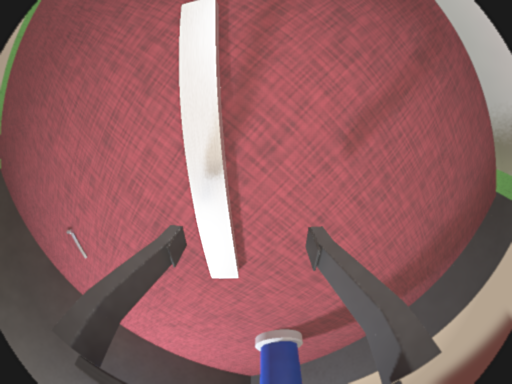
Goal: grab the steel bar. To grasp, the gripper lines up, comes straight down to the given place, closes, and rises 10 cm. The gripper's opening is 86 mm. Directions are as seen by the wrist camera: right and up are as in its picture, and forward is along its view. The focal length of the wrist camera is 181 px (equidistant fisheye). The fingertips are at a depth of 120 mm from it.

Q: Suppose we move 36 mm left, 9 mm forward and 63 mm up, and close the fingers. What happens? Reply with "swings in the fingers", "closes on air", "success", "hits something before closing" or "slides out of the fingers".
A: closes on air

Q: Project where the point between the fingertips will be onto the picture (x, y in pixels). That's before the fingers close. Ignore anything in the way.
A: (198, 149)
